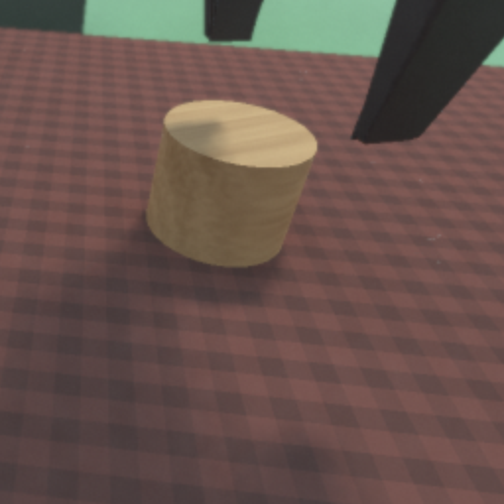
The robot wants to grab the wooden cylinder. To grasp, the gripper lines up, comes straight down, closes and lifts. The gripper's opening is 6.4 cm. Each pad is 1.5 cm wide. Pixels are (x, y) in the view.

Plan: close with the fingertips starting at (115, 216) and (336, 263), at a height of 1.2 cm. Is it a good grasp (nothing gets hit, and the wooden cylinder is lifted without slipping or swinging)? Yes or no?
No
